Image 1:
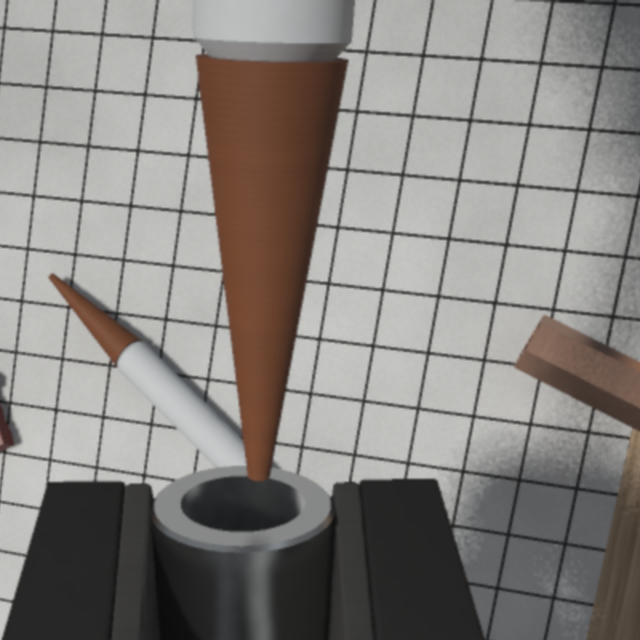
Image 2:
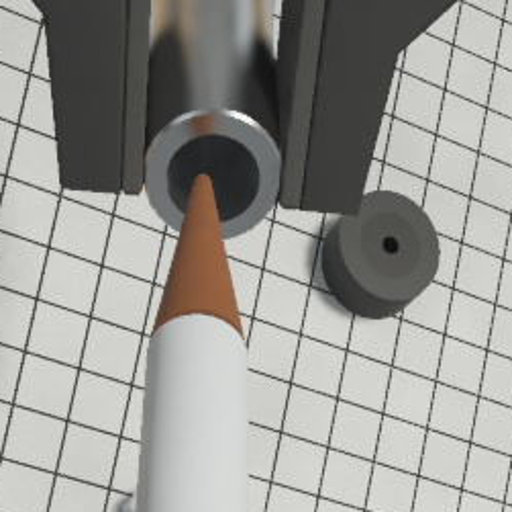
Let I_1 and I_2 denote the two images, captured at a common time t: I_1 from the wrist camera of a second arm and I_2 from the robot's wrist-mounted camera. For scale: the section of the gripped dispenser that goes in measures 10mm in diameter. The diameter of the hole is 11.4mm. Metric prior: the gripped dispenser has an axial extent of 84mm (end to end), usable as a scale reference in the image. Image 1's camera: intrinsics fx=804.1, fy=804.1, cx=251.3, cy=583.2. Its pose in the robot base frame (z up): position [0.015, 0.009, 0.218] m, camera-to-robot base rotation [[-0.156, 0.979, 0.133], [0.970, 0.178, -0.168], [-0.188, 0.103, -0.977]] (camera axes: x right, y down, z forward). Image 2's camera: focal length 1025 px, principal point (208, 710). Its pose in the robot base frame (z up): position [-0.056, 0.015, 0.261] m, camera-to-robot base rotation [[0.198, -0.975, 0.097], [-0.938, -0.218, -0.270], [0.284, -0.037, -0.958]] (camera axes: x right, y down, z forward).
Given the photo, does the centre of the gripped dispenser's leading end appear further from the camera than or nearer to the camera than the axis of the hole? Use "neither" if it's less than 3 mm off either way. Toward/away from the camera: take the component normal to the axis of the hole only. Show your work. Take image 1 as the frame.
Image 1: tip at (258, 475), hole at (242, 502)
Image 2: tip at (202, 182), hole at (212, 180)
Let g be the gap along the axis, d the offset away from image 1's camera, and s the offset to the right in image 1
s ≈ 1.5 mm
In image 1 it looks 2.3 mm out along the axis: 0.89 g + 0.45 d - 0.01 s = 2.3
In image 2 it looks 0.2 mm out along the axis: 0.55 g + 0.83 d - 0.1 s = 0.2
Solving: g = 3.6 mm, d = -2.0 mm
Answer: neither
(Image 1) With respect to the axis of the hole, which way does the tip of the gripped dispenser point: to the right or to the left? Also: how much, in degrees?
2° left
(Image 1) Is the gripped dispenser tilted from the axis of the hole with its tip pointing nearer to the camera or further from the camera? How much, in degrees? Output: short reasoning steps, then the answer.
If it were straight, the gripped dispenser would be seen about 65° from end-on
It's seen about 62° from end-on
Its tail end leans 65 - 62 = 3° nearer to the camera, so its tip points further from the camera
Answer: 3° further
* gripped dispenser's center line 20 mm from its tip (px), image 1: (266, 231)
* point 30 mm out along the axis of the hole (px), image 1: (237, 127)
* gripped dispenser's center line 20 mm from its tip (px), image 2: (199, 287)
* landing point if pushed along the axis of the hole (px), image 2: (202, 163)
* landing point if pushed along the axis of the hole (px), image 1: (258, 512)
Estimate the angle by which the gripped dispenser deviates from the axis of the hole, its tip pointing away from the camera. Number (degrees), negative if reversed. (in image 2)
4
